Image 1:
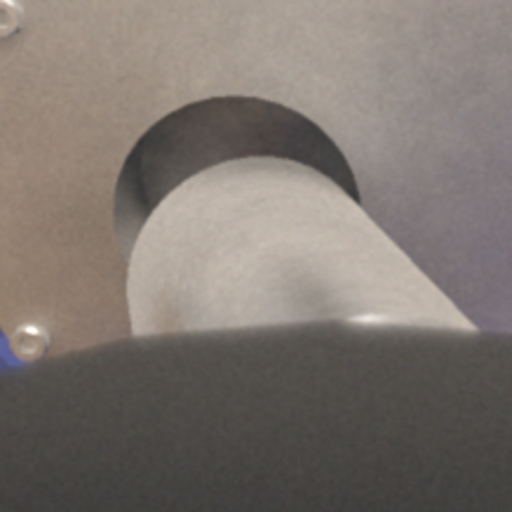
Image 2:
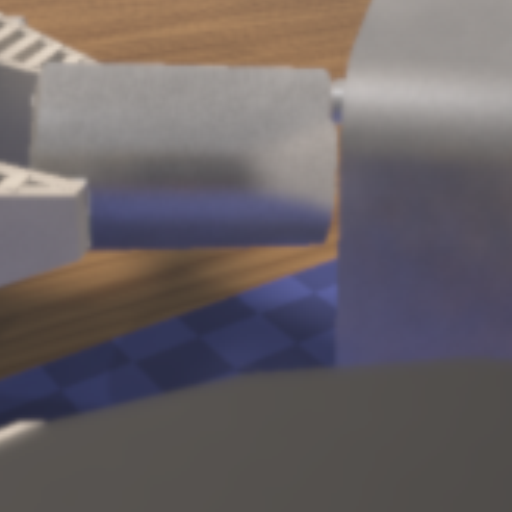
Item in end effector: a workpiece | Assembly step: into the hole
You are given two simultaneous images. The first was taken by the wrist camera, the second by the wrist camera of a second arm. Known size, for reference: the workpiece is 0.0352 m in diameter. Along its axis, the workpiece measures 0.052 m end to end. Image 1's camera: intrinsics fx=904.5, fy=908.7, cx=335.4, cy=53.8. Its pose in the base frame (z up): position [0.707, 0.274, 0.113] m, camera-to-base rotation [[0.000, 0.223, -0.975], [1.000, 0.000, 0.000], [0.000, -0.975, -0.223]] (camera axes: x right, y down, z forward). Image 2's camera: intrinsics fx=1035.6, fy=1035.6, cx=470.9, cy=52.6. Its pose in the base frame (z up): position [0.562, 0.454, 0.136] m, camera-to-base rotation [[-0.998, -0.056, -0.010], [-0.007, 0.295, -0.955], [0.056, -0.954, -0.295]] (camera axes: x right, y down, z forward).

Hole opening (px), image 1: (237, 215)
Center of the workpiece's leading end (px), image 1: (253, 277)
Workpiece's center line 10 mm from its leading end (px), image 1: (268, 306)
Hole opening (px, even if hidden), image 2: (383, 133)
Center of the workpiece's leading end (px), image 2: (321, 156)
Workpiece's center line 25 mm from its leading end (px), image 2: (192, 156)
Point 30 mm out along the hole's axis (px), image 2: (235, 125)
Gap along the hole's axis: 12.0 mm
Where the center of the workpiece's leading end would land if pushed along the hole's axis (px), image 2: (381, 159)
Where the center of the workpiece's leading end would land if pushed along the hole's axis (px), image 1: (260, 241)
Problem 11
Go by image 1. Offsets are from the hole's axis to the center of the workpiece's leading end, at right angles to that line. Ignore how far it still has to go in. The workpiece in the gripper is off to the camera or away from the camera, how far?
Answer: Away from the camera, 3.3 mm.
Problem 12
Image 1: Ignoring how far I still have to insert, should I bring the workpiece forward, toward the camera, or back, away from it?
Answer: I should bring it forward.
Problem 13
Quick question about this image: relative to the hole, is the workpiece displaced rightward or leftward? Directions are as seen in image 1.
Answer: It's displaced rightward.
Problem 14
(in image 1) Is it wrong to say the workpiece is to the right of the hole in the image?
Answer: No
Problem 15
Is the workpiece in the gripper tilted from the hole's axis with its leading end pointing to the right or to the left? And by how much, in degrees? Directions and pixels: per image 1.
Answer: Left, 15 degrees
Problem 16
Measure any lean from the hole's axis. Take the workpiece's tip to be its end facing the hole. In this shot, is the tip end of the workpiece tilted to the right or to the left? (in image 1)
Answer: It's tilted to the left.
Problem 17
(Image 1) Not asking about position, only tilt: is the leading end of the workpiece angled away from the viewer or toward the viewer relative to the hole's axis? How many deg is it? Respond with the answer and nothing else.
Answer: Away, 7 degrees
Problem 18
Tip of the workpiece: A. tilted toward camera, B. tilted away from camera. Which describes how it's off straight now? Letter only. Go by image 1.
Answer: B
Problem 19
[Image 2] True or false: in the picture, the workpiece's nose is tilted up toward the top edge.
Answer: True
